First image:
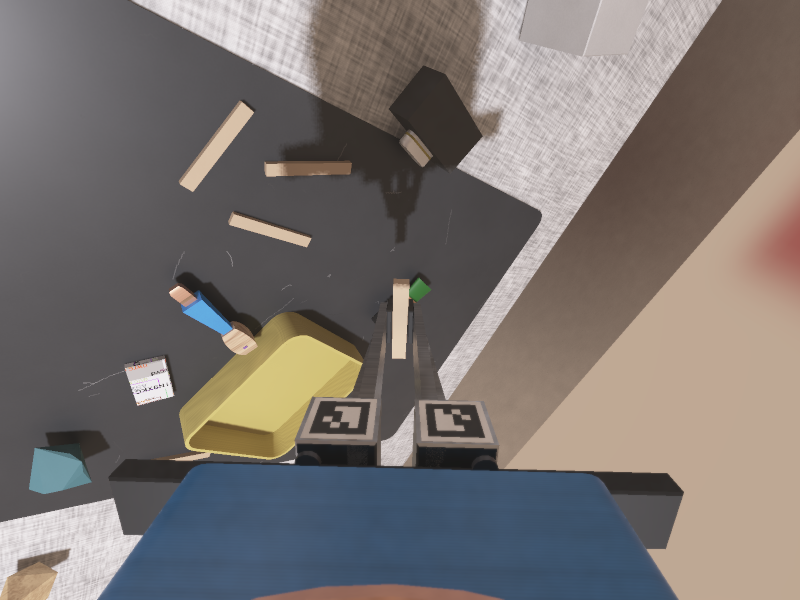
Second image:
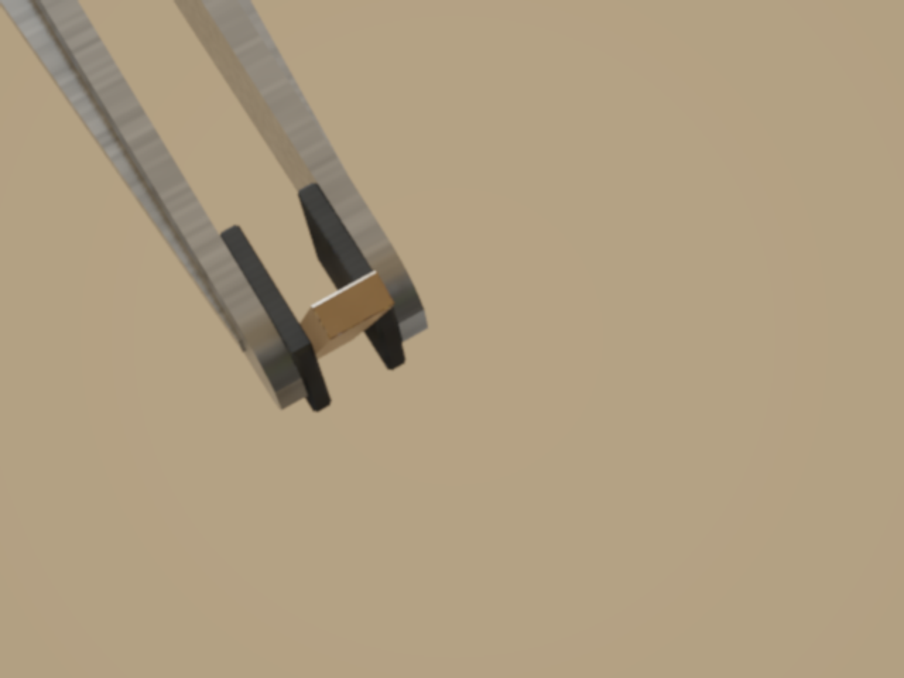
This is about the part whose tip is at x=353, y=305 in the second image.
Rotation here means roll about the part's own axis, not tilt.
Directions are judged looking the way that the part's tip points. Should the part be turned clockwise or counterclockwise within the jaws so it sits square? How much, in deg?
0°
